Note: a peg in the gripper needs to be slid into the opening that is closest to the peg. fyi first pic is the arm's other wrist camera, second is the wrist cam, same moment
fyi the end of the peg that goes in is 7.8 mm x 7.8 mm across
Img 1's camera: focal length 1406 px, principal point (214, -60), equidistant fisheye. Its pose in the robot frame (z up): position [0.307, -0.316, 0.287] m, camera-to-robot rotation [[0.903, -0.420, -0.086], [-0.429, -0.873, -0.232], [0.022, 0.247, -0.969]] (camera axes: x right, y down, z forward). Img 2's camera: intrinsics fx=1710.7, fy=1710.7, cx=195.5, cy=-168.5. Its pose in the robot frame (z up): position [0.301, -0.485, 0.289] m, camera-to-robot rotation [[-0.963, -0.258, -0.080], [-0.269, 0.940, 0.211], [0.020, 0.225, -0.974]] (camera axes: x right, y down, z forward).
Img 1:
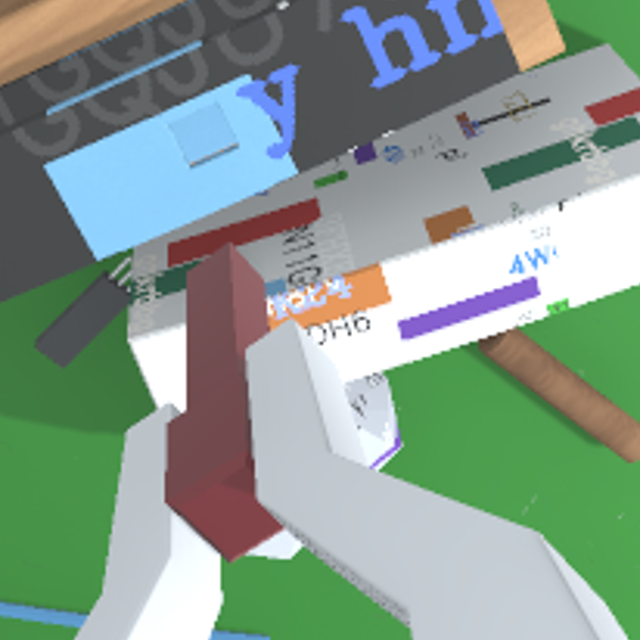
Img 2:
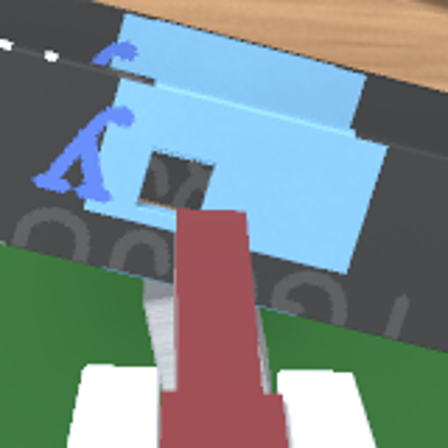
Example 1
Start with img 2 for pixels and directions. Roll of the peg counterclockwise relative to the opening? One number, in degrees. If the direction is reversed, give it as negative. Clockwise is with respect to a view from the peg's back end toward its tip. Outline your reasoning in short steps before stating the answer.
Across its tip, its midline runs from (180, 238) to (239, 240)
Matched to the opening, that would run from (181, 232) to (238, 246)
So it's rolled about 13° counterclockwise
Answer: +13
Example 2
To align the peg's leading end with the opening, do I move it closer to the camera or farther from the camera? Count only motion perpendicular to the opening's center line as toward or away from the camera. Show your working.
Img 2: tip at (209, 239), opening at (176, 185)
Img 1: tip at (224, 274), opening at (203, 136)
Let g be the gap along the axis, d the offset away from img 2's camera, and s the offset to the right in img 2
s ≈ 3.8 mm
In img 2 it looks 6.0 mm out along the axis: 0.42 g + 0.91 d - 0.02 s = 6.0
In img 1 it looks 19.6 mm out along the axis: 0.38 g - 0.7 d + 0.61 s = 19.6
Solving: g = 31.2 mm, d = -7.7 mm
Answer: Farther
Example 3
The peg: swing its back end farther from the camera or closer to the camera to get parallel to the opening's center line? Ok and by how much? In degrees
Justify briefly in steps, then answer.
If it were straight, the peg would be seen about 26° from end-on
It's seen about 27° from end-on
Its back end leans 27 - 26 = 1° farther from the camera, so its tip points closer to the camera
Answer: Closer, 1°
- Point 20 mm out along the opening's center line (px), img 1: (205, 188)
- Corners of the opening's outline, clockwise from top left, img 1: (167, 124), (216, 102), (239, 147), (190, 169)
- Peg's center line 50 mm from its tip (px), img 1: (236, 482)
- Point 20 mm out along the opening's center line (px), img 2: (178, 256)
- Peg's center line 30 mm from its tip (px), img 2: (216, 388)
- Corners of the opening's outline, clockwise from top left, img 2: (153, 148), (216, 164), (198, 222), (136, 206)
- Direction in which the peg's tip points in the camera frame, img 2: [-0.01, -0.24, 0.97]
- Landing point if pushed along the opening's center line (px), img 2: (203, 129)
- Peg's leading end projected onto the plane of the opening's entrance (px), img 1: (219, 183)
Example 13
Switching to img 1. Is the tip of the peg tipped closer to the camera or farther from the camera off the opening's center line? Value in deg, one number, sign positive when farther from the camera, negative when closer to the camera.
+1
